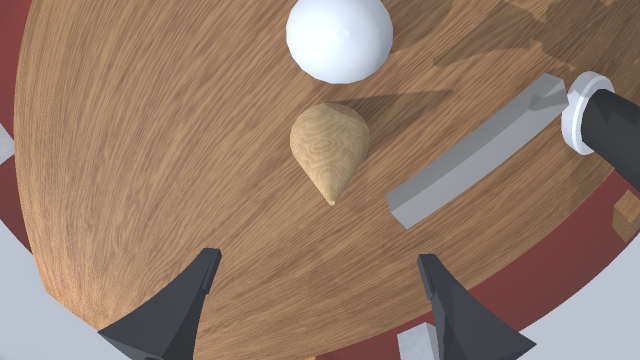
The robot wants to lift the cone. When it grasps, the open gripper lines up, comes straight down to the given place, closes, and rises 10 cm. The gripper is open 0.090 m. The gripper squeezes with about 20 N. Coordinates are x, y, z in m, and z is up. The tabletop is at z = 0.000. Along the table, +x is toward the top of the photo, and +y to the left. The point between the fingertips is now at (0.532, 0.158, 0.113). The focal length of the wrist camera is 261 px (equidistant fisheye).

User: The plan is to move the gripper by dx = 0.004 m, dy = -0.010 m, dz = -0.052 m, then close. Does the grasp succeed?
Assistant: Yes.
